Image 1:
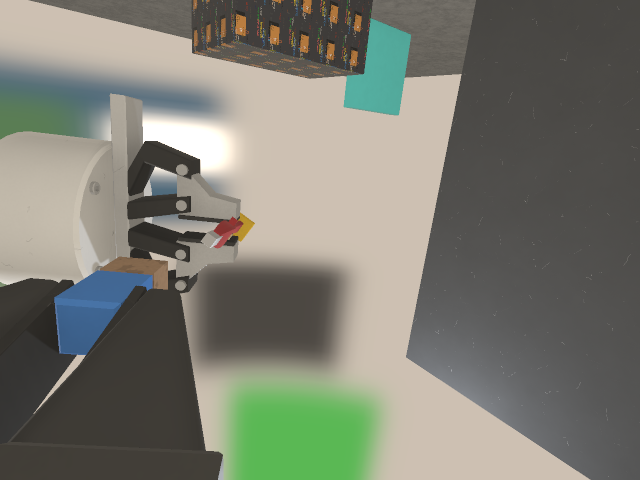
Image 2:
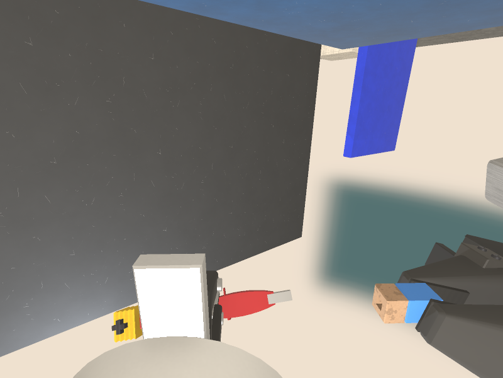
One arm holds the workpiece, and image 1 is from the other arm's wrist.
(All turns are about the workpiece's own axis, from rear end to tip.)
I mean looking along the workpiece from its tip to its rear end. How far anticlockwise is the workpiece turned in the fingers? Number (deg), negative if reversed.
-31
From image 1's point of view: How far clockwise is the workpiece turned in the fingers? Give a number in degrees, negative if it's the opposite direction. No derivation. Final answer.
31
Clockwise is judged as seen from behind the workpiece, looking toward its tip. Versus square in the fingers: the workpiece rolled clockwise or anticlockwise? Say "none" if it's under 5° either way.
Anticlockwise
